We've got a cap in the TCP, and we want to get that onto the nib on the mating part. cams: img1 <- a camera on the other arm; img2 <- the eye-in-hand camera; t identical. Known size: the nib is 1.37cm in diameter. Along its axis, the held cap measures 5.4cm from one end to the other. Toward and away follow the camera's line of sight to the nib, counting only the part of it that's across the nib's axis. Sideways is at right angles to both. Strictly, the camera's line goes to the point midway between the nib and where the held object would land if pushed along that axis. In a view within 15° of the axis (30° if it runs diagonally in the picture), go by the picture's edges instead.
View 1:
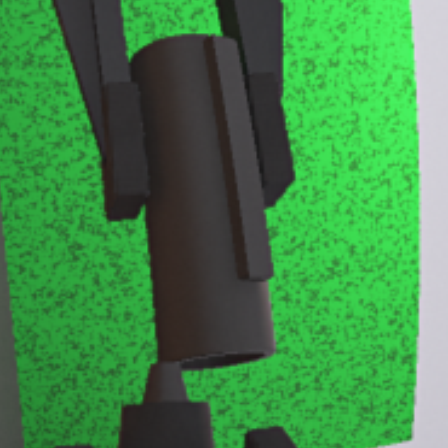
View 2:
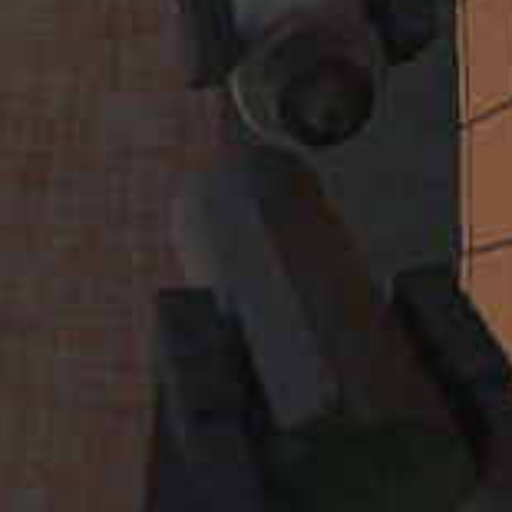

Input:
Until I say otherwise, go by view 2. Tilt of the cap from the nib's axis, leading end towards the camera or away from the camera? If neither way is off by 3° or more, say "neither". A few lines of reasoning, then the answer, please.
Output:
Leading end at [248, 212]
50 mm back along its center line: [357, 475]
If it were straight, that would be at [328, 470]
The difference has a component of 16.1 px away from the camera
At about 8.17 px/mm, that's 16.1 / 8.17 = 2.0 mm
Its rear end leans asin(2.0 / 50) = 2° that way, so its leading end points towards the camera
Answer: neither
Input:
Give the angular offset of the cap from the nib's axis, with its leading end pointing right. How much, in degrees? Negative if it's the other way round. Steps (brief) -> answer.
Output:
Leading end at [248, 212]
50 mm back along its center line: [357, 475]
If it were straight, that would be at [328, 470]
The difference has a component of 24.2 px right
At about 12.01 px/mm, that's 24.2 / 12.01 = 2.0 mm
Its rear end leans asin(2.0 / 50) = 2° that way, so its leading end points left
Answer: -2
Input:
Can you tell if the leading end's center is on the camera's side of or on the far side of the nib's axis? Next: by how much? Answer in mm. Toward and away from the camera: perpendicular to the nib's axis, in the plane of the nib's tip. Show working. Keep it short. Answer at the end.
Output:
View 2: leading end at [248, 212], nib at [336, 121]
View 1: leading end at [217, 361], nib at [164, 363]
Let g be the gap along the axis, d the offset away from view 2's camera, and s the offset to the right in view 2
s ≈ -13.8 mm
In view 2 it looks 4.7 mm out along the axis: 0.45 g + 0.89 d + 0.09 s = 4.7
In view 1 it looks -0.3 mm out along the axis: 0.99 g - 0.1 d + 0.07 s = -0.3
Solving: g = 1.3 mm, d = 6.0 mm
Answer: Far side, 6.0 mm
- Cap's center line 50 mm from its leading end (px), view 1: [182, 76]
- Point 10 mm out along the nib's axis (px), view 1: [162, 296]
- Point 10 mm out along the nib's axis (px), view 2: [355, 155]
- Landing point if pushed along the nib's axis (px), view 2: [246, 207]
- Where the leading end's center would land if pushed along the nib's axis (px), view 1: [217, 369]
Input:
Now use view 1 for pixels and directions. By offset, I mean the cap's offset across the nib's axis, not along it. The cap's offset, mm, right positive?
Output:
7.8 mm
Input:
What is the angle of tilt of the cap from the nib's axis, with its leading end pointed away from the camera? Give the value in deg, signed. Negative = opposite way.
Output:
-1
